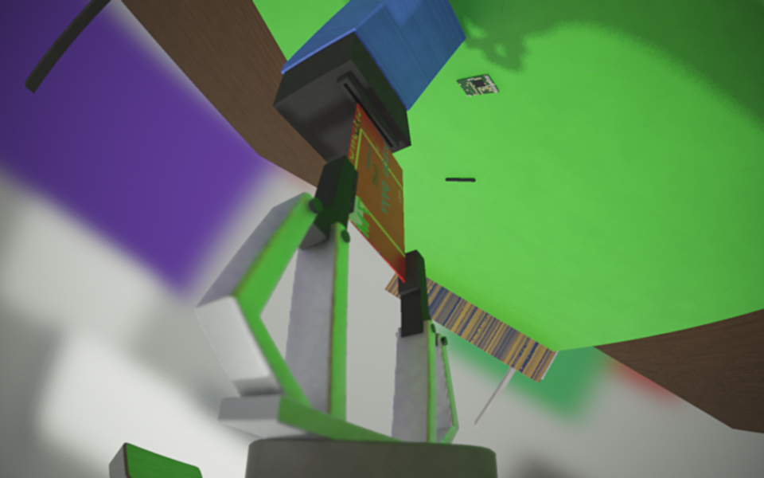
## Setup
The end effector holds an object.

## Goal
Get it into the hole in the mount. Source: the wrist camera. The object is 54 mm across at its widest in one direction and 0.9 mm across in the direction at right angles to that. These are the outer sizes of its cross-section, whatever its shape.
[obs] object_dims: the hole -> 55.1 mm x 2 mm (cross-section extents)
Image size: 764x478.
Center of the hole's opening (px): (370, 117)
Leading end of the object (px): (381, 138)
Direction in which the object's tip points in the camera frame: [0.01, -0.75, 0.67]
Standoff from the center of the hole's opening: 7 mm
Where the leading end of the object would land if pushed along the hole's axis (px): (381, 131)
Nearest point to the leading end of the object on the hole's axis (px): (370, 124)
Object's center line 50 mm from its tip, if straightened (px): (384, 202)

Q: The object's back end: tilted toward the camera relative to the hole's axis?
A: Yes

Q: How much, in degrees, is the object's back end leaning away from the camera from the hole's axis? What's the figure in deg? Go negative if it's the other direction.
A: -7

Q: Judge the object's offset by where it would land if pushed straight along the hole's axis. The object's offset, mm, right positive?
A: 6 mm

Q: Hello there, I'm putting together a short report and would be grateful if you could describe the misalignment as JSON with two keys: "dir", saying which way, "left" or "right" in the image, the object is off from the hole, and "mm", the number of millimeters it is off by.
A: {"dir": "right", "mm": 6}

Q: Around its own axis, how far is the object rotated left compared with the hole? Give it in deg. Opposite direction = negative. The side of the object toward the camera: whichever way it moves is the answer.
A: 0

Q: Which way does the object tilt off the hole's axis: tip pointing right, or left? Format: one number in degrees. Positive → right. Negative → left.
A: 3

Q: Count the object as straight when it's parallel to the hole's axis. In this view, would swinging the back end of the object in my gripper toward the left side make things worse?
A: Yes

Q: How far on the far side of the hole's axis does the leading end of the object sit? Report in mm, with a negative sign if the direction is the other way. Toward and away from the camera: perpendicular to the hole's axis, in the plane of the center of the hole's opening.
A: 11
